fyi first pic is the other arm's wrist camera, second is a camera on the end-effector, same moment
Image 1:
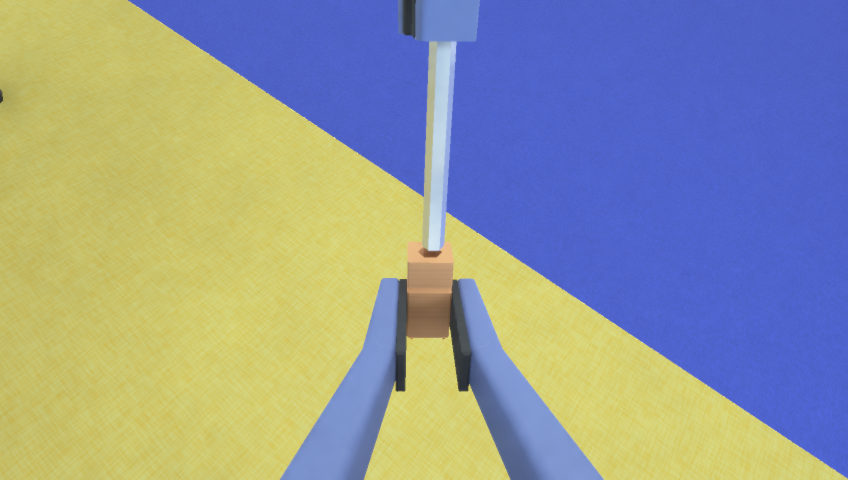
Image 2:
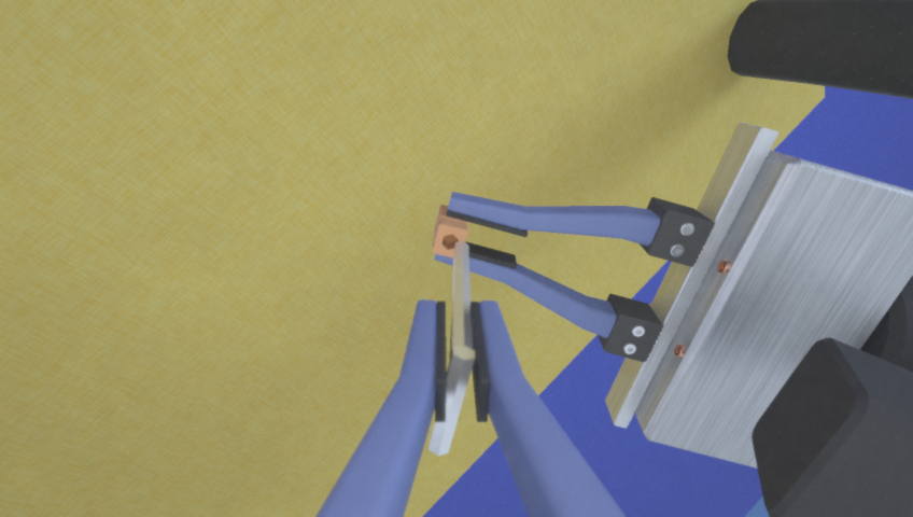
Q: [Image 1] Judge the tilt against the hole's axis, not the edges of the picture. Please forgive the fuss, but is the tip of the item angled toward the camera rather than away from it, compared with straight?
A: Yes

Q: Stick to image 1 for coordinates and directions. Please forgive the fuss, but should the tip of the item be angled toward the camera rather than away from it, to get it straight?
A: No

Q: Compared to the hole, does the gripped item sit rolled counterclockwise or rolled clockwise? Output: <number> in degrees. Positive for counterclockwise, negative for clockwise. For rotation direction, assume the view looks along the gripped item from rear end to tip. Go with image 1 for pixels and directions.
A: 2

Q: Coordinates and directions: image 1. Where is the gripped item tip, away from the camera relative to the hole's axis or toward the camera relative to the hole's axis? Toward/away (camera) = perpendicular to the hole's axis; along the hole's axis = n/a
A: toward

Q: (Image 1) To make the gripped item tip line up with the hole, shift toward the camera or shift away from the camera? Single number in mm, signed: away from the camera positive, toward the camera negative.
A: 3.7

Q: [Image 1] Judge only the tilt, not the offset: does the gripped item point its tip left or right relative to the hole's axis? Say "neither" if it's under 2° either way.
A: neither

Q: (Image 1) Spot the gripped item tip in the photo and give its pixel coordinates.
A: (432, 246)

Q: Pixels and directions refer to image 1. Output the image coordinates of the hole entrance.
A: (430, 251)

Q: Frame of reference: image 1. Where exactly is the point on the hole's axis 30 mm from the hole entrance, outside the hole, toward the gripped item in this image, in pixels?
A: (434, 128)

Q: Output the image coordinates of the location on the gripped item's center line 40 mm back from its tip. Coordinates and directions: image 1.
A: (441, 61)

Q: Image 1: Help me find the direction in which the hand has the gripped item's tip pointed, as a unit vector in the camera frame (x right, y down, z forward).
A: [-0.03, 0.90, 0.43]

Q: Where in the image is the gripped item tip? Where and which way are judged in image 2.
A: (461, 247)

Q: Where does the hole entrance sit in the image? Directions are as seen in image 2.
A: (450, 241)

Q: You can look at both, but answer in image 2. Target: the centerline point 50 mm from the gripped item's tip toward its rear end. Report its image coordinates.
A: (461, 325)

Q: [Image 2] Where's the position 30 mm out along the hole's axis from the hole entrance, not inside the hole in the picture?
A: (450, 281)

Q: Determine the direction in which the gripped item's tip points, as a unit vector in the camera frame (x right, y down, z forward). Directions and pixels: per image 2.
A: [0.01, -0.37, 0.93]

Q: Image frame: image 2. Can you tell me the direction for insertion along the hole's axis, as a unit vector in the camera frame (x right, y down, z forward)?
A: [-0.01, -0.38, 0.92]

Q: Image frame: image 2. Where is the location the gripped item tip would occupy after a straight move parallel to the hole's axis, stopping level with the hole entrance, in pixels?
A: (461, 243)

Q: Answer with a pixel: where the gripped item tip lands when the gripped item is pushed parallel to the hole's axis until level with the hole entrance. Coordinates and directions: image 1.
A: (432, 259)

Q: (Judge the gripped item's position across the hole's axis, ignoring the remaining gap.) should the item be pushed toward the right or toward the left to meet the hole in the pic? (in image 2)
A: toward the left

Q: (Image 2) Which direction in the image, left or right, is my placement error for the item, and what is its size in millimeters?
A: Right, 3.7 mm

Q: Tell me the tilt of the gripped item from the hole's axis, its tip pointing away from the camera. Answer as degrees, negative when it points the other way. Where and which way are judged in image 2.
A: 1
